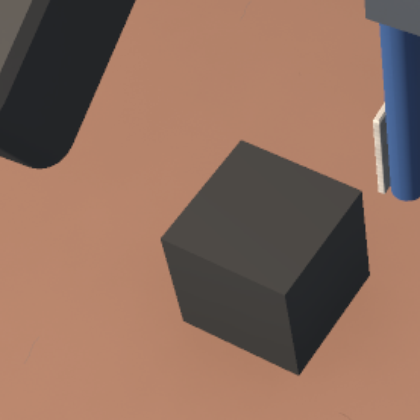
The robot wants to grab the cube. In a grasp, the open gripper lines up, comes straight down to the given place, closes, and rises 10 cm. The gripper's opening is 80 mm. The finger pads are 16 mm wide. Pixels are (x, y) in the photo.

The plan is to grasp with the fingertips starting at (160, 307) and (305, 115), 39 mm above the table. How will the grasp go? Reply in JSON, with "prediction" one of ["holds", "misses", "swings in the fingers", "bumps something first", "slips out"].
{"prediction": "holds"}
